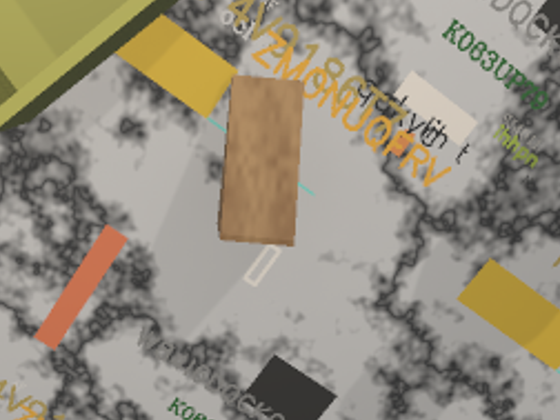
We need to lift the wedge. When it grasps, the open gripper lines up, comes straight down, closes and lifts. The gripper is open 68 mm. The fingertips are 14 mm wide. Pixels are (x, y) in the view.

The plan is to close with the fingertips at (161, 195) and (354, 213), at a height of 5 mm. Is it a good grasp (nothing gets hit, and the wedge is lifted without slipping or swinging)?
Yes.
